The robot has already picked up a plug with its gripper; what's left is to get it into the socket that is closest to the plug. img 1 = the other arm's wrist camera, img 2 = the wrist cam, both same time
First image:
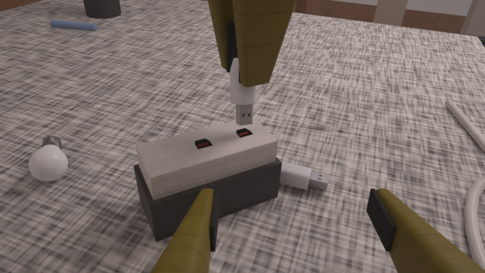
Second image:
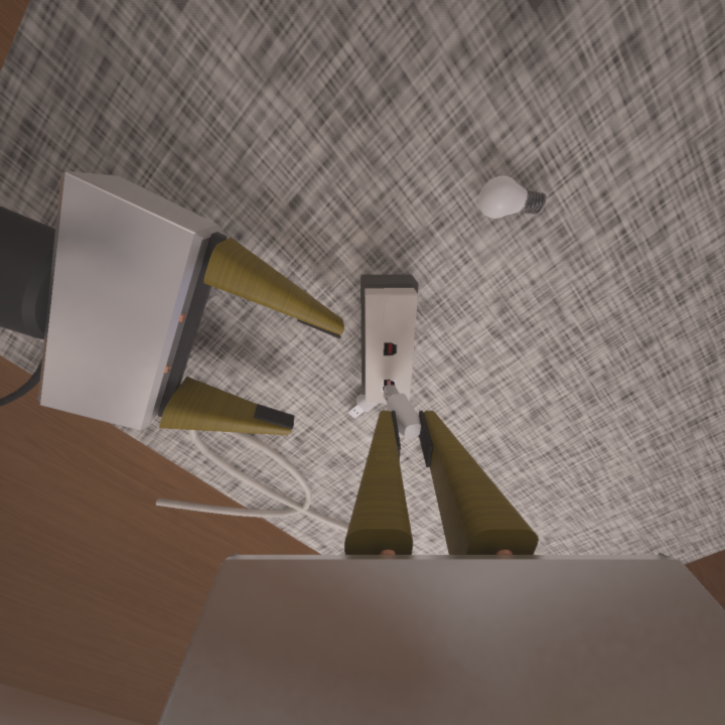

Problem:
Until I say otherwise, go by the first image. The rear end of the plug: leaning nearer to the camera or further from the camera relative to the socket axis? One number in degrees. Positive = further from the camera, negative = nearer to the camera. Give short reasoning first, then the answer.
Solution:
If it were straight, the plug would be seen about 57° from end-on
It's seen about 75° from end-on
Its rear end leans 75 - 57 = 18° further from the camera, so its leading end points nearer to the camera
Answer: 18

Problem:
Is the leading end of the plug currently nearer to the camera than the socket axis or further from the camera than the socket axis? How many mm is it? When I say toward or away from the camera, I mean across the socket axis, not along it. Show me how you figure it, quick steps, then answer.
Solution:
The first image: leading end at (243, 123), socket at (243, 132)
The second image: leading end at (389, 389), socket at (388, 385)
Let g be the gap along the axis, d the offset away from the first image's camera, and s the offset to the right in the first image
s ≈ -0.5 mm
In the first image it looks 5.2 mm out along the axis: 0.83 g + 0.56 d = 5.2
In the second image it looks -0.3 mm across the axis (right is positive): 0.79 d - 0.62 s = -0.3
Solving: g = 6.8 mm, d = -0.8 mm
Answer: nearer, 0.8 mm

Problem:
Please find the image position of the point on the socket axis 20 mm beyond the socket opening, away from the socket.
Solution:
(244, 102)

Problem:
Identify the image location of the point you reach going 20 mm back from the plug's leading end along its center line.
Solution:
(243, 88)

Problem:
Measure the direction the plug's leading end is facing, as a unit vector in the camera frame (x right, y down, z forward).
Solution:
[-0.01, 0.96, 0.29]

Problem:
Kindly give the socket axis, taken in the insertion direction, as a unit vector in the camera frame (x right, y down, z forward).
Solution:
[-0.04, 0.82, 0.57]

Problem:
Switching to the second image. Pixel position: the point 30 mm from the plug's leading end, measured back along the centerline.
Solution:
(407, 423)

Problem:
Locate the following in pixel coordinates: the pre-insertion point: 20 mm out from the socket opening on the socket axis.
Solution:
(391, 403)

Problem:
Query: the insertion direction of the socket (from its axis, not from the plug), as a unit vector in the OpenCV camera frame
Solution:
[0.00, -0.45, 0.89]

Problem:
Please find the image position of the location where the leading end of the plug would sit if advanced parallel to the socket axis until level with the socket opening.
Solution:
(388, 384)

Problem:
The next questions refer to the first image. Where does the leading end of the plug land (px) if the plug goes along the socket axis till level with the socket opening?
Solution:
(242, 133)
